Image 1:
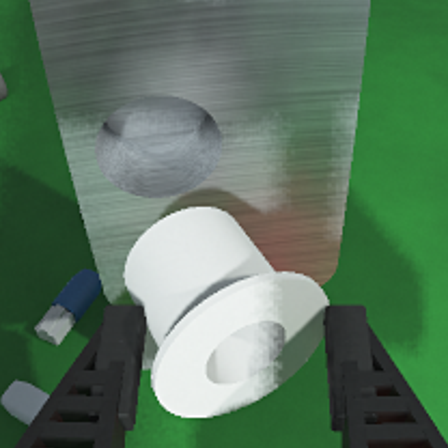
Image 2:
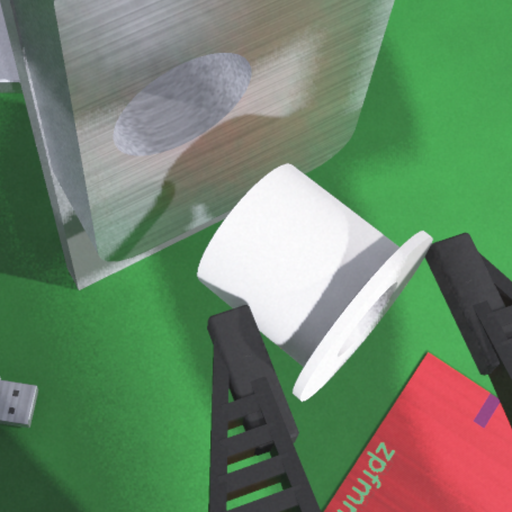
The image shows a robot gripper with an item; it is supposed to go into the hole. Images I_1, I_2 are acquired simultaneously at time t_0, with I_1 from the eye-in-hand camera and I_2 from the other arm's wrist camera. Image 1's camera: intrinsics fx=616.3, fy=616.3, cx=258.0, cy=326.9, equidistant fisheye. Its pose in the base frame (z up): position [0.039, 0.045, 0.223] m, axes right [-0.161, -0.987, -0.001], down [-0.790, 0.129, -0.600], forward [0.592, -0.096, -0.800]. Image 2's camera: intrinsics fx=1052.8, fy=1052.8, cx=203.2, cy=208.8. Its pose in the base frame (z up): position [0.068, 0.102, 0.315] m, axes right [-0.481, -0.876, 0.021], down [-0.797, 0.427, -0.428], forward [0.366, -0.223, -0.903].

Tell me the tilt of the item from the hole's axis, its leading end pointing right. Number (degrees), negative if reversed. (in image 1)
-19
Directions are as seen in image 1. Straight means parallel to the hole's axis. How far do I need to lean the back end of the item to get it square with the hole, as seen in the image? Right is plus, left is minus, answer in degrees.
-19°
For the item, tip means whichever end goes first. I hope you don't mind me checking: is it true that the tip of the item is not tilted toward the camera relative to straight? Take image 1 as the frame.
Yes
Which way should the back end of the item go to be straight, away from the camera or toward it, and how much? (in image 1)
Away from the camera, 2 degrees.
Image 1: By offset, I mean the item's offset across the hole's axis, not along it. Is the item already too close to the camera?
No
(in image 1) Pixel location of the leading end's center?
(184, 259)
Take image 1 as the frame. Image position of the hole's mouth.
(158, 149)
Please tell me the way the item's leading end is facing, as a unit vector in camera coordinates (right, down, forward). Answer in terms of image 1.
[-0.48, -0.69, 0.54]
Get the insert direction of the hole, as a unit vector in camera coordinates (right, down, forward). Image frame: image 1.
[-0.16, -0.79, 0.59]
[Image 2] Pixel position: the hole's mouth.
(183, 106)
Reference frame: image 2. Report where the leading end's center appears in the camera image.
(246, 223)
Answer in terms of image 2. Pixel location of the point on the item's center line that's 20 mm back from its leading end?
(321, 283)
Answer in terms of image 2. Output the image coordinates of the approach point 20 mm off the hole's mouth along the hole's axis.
(232, 184)
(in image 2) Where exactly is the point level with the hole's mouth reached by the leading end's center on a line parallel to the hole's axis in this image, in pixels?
(195, 141)
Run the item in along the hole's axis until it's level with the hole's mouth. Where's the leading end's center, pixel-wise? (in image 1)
(177, 199)
